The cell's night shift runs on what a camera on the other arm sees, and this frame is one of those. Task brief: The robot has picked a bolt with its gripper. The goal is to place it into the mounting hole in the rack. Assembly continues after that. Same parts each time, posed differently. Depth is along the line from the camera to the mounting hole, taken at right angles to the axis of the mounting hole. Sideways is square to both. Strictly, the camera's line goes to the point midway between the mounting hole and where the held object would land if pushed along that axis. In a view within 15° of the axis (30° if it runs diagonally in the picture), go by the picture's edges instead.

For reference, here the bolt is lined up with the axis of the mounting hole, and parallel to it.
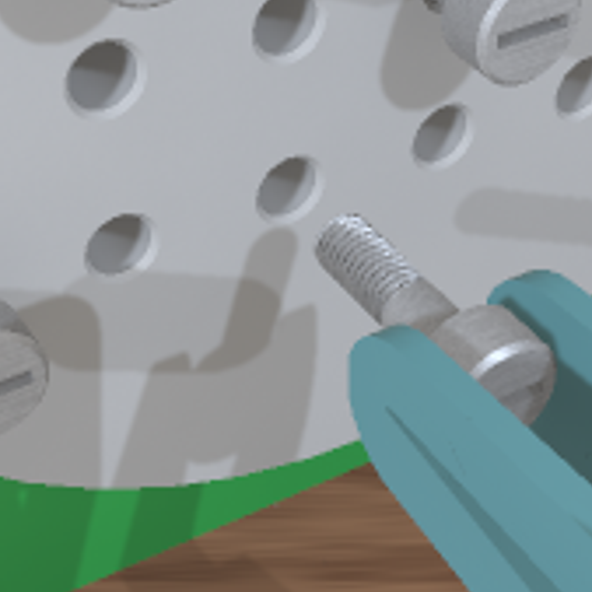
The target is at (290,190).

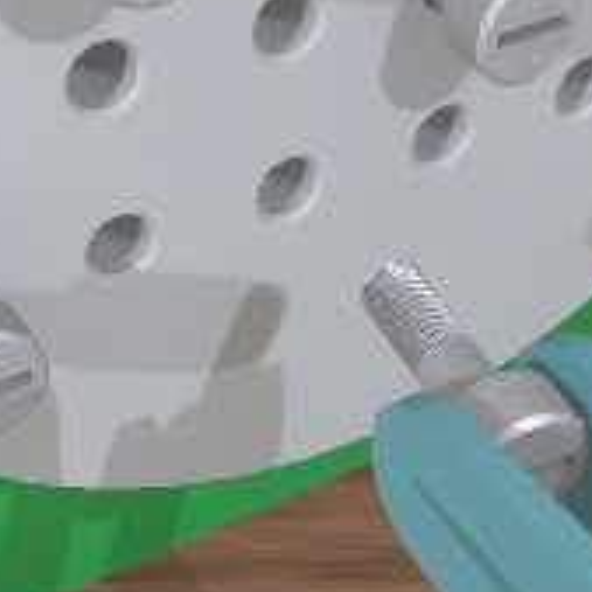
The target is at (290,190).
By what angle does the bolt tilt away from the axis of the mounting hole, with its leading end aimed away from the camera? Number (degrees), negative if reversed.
5
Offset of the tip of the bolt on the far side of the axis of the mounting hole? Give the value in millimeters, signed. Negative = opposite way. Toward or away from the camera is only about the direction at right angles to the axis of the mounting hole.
1
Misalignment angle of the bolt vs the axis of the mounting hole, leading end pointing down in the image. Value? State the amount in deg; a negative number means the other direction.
-6
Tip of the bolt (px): (388,285)
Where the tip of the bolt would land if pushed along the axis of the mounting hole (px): (297,195)

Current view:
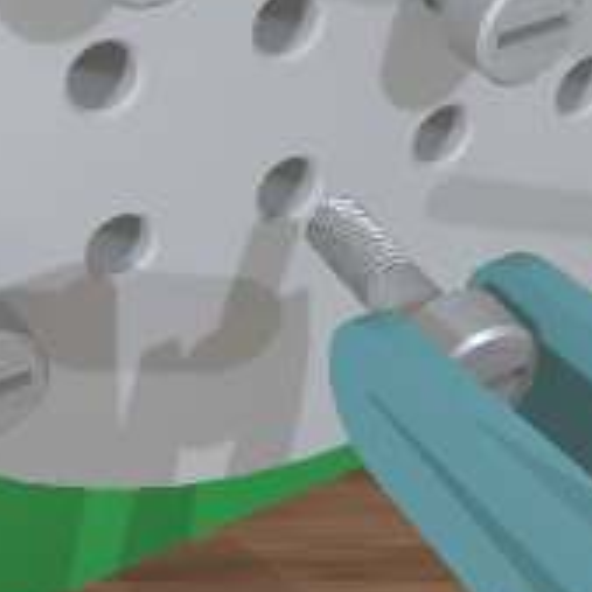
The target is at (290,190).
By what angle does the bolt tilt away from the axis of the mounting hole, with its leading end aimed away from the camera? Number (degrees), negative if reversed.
1
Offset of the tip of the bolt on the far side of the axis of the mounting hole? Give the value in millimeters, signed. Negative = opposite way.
-1
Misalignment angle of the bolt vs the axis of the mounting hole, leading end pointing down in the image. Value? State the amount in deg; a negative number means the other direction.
-2
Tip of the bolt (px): (331,221)
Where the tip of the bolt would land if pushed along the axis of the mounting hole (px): (289,181)

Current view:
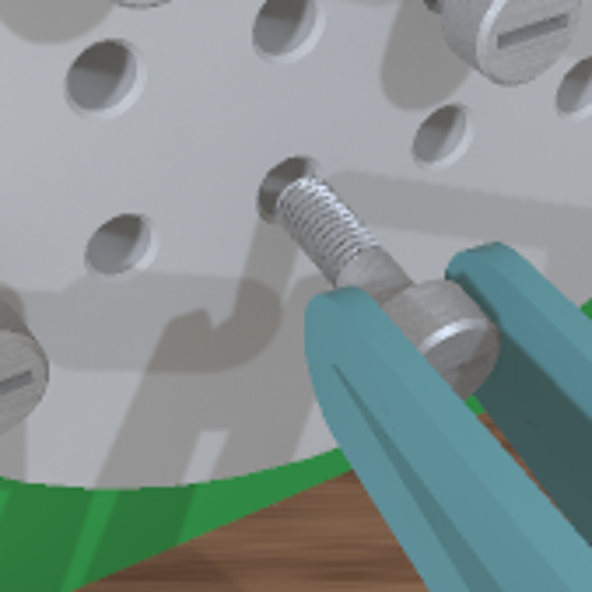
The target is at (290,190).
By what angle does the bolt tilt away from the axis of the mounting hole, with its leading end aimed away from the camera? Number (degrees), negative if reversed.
-4
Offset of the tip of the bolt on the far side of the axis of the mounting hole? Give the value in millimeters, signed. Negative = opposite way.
0
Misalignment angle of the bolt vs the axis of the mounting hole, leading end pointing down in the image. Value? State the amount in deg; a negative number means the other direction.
-4
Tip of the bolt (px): (300,199)
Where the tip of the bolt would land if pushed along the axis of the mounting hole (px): (290,189)

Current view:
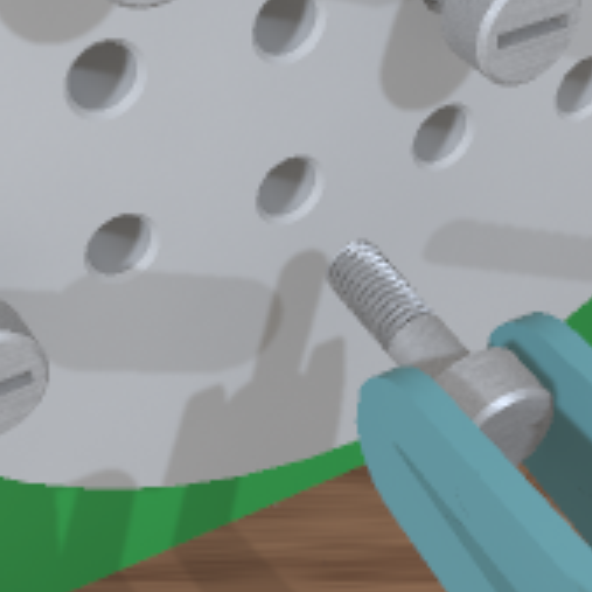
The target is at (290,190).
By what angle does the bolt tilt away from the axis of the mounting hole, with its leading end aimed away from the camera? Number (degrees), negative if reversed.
-5
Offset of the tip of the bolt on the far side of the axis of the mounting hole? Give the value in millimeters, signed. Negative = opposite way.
8
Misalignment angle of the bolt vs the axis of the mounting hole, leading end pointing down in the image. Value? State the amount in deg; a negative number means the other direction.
-3
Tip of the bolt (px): (349,263)
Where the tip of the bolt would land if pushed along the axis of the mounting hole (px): (316,229)

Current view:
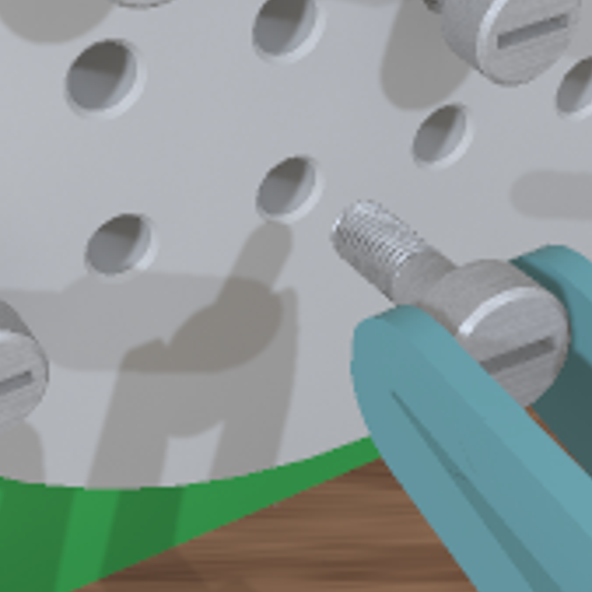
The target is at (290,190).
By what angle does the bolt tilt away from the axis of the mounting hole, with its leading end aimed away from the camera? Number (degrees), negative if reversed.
11
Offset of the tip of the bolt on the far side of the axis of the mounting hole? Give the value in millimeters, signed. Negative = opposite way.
-3
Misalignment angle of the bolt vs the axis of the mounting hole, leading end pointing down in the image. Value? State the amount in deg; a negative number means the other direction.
2
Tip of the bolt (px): (359,230)
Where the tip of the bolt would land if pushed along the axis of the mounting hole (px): (292,165)

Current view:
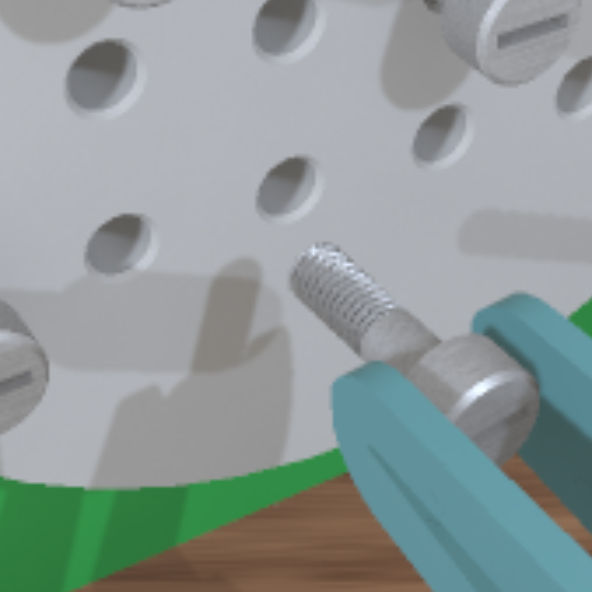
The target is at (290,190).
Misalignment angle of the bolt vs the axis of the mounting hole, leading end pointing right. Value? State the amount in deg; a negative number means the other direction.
-2
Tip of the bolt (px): (313,268)
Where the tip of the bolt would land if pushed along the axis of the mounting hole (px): (257,210)

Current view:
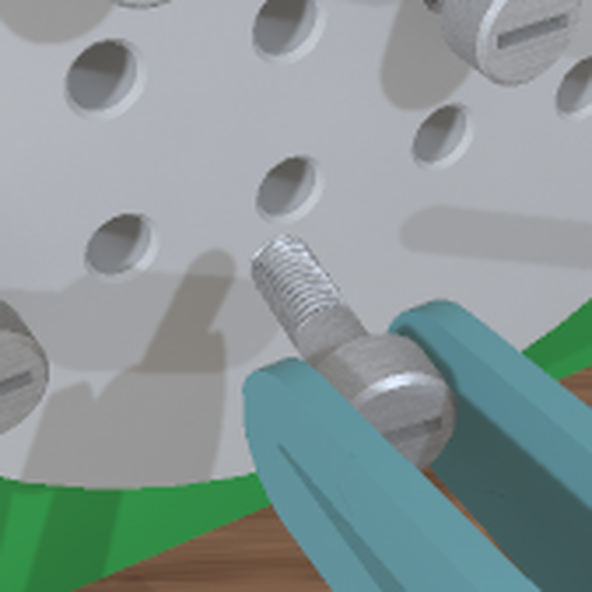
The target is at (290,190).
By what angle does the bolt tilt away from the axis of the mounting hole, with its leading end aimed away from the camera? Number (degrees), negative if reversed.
7
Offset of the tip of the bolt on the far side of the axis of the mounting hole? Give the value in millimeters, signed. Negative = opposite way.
-5
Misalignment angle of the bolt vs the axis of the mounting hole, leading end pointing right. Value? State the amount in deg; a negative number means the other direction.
6
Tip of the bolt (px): (278,261)
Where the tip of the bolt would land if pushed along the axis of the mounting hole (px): (229,209)
